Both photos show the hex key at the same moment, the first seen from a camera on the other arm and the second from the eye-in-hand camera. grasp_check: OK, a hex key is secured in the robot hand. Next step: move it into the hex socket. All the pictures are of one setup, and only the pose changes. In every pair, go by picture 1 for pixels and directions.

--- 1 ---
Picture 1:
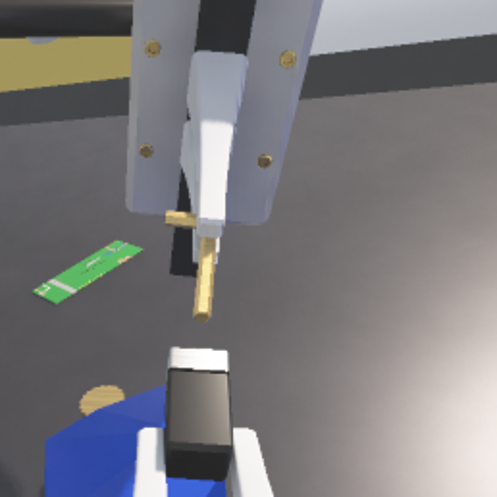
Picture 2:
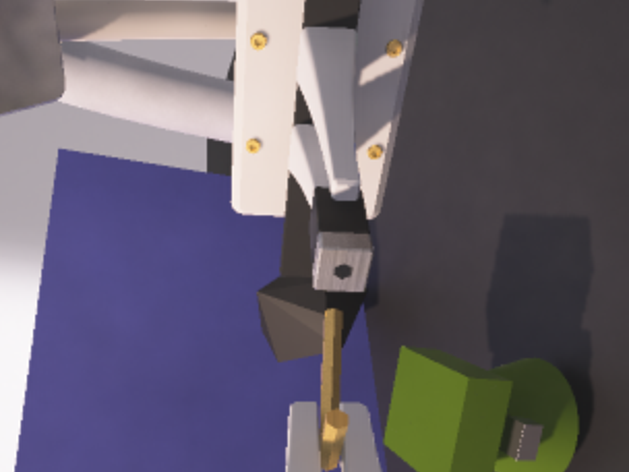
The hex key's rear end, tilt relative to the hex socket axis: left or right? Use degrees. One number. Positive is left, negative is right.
-4
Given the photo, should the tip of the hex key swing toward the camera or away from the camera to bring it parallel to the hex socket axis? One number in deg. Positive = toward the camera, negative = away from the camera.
5
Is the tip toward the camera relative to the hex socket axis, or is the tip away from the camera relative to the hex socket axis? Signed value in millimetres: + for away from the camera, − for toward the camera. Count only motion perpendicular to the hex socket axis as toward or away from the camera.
-2.7
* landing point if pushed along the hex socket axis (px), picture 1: (202, 357)

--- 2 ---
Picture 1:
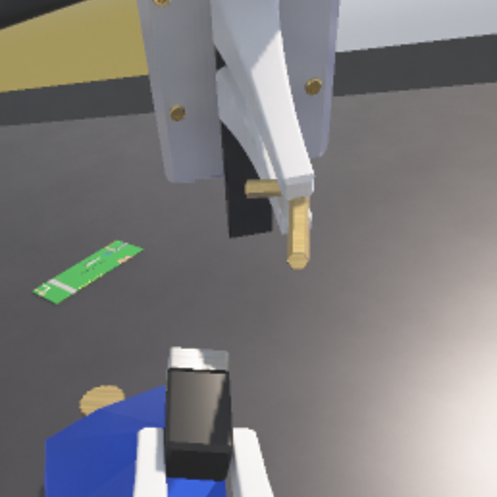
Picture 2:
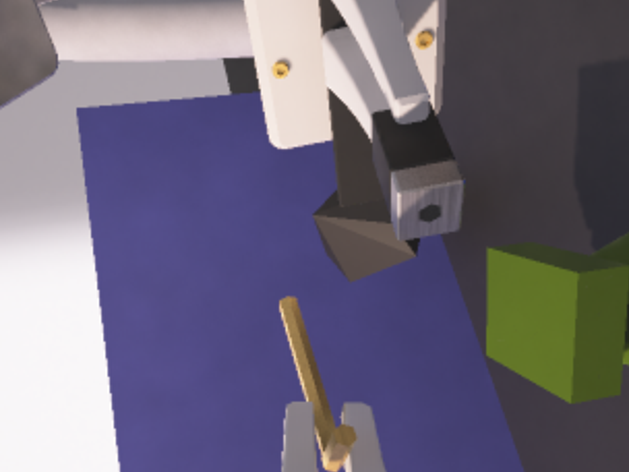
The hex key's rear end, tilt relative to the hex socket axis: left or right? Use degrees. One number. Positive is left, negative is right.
-7
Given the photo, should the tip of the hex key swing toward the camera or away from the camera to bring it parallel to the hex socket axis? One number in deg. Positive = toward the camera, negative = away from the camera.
-9
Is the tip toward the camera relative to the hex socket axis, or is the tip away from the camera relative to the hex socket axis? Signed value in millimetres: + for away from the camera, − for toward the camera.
-23.5
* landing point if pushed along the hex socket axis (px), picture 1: (299, 266)
